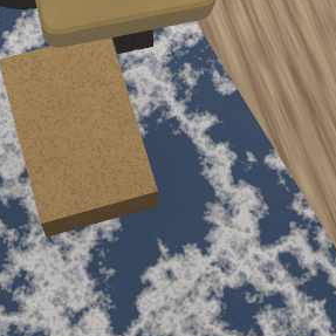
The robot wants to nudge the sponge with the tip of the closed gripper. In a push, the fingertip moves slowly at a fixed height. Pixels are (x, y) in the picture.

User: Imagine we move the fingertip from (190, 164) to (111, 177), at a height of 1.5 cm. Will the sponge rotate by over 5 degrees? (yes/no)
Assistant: yes
